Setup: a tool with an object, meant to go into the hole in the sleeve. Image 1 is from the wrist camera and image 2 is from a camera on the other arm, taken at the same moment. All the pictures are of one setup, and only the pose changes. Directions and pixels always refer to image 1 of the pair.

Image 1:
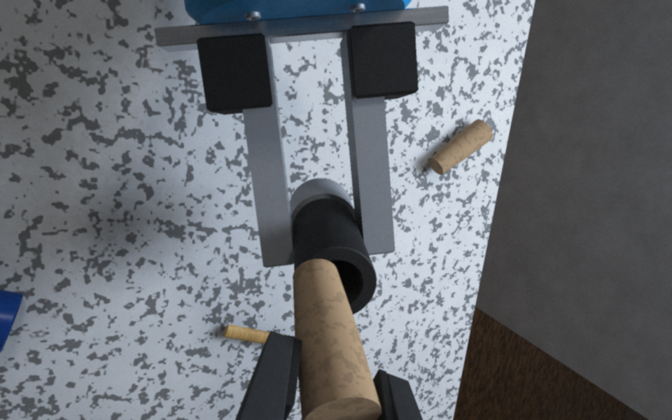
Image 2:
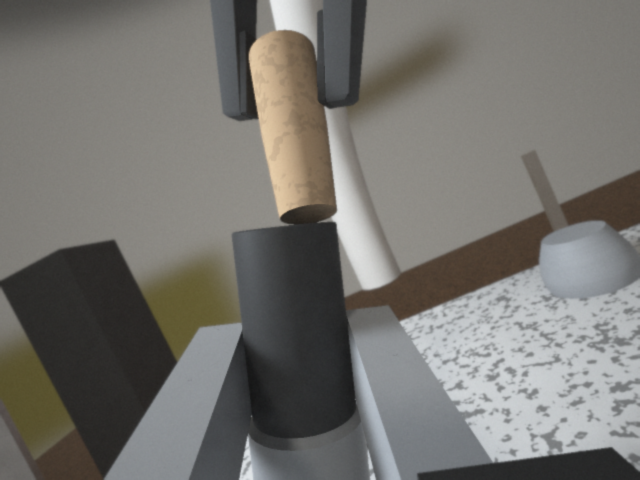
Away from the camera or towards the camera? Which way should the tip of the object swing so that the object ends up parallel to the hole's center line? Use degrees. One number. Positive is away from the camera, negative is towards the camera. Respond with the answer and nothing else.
16
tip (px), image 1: [315, 275]
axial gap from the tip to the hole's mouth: 2.1 mm

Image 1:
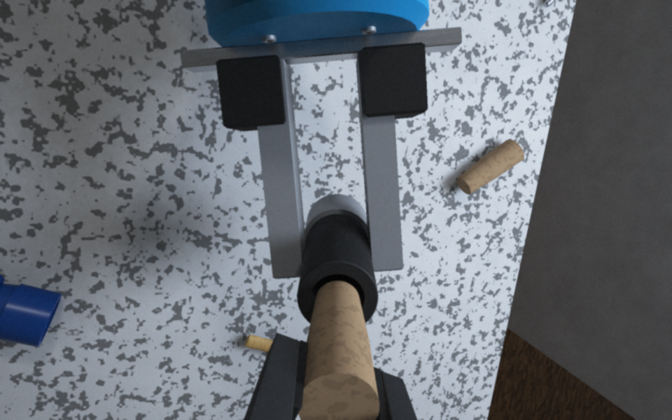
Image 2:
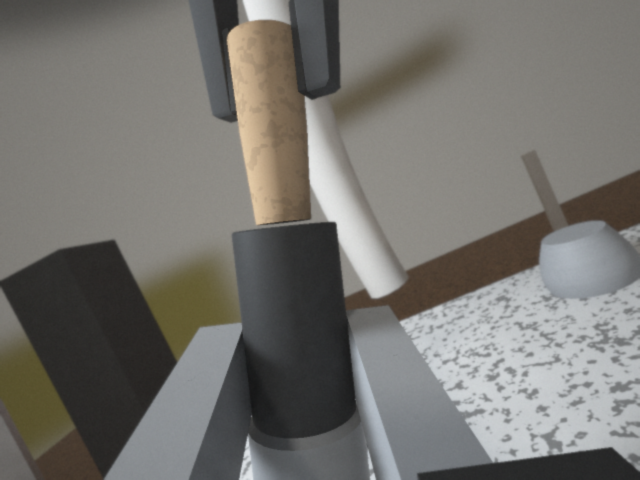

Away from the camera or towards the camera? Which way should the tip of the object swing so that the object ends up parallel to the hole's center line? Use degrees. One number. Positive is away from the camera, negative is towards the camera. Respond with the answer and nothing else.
0
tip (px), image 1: [337, 300]
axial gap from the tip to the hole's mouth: 1.2 mm

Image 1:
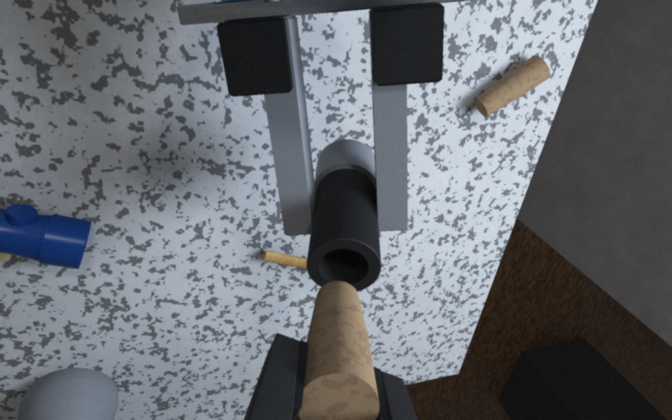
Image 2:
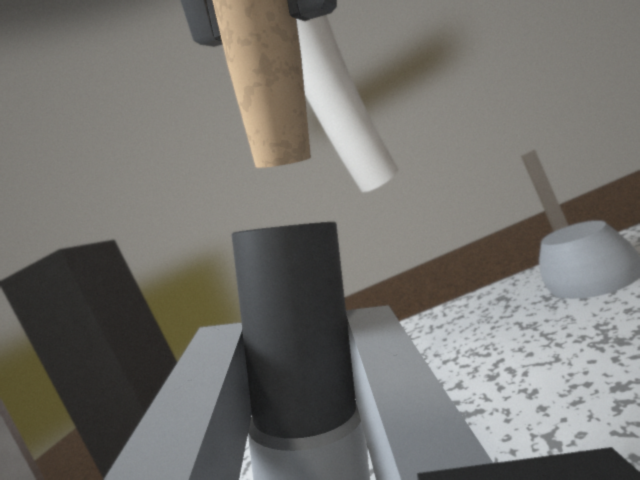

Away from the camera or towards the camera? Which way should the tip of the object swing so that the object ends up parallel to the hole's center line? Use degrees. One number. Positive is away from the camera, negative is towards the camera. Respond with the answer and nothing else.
-17
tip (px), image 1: [337, 300]
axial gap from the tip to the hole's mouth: 16.0 mm

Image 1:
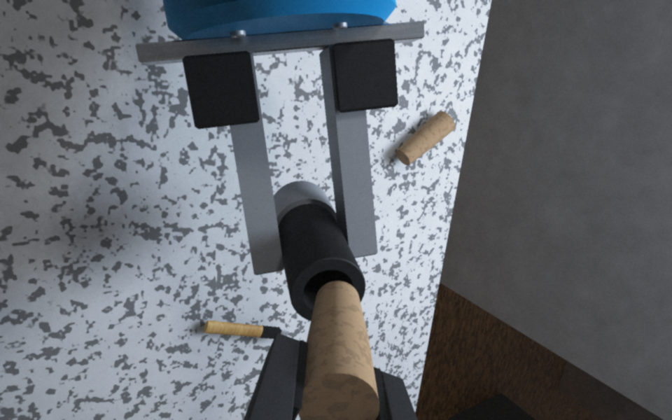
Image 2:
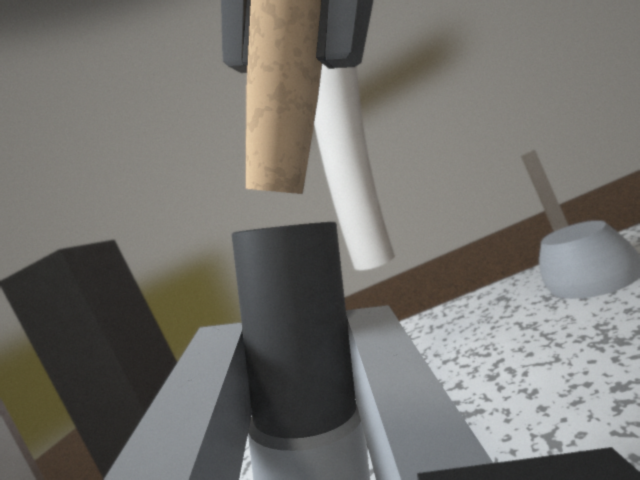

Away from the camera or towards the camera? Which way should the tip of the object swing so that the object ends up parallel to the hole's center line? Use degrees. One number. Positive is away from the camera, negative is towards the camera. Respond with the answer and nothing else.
-9
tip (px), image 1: [337, 300]
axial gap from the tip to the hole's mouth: 8.8 mm

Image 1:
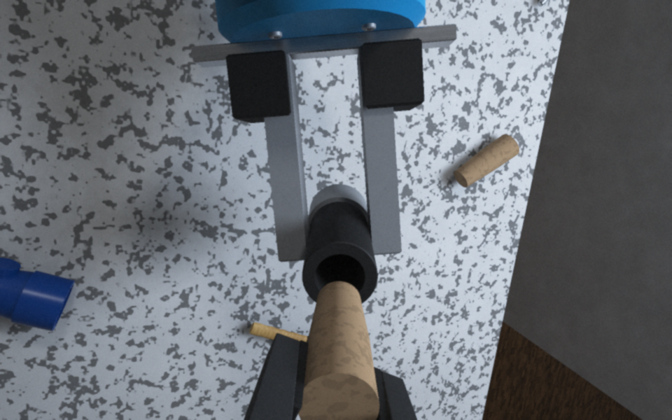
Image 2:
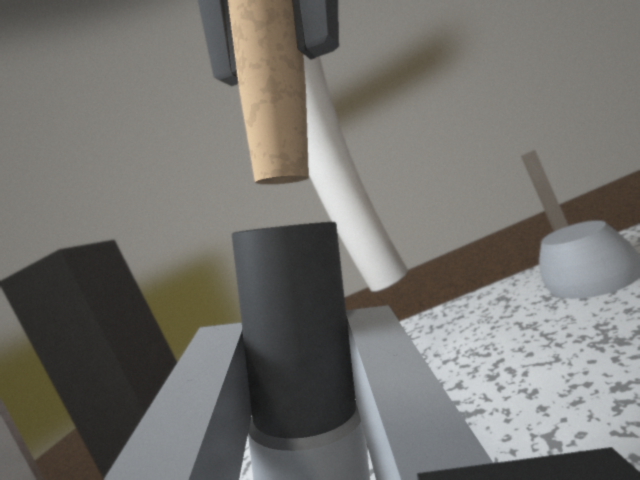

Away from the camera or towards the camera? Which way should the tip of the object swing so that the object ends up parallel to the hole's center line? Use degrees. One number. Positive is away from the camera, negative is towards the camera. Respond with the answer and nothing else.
0
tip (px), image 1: [338, 300]
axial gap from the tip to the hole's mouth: 12.0 mm

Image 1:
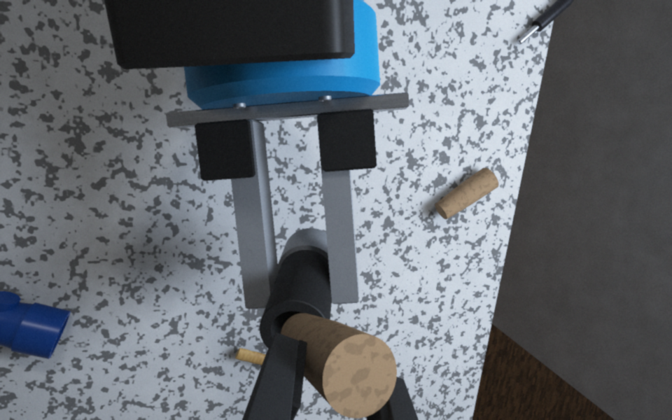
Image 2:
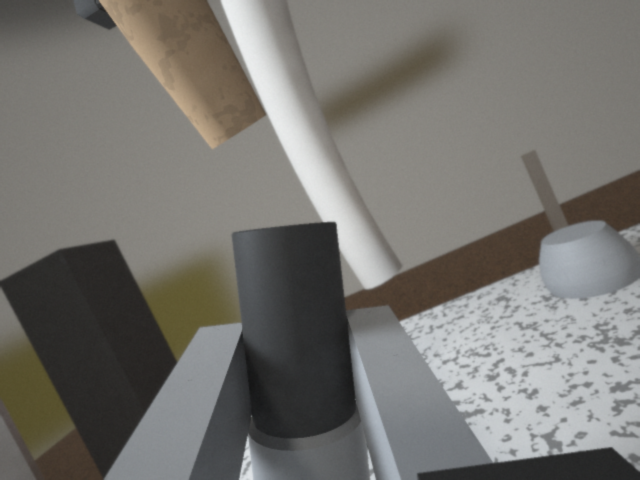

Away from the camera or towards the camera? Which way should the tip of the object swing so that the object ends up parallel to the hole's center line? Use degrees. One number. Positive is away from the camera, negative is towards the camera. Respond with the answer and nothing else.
-27
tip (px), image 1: [301, 335]
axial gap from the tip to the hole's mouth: 21.1 mm
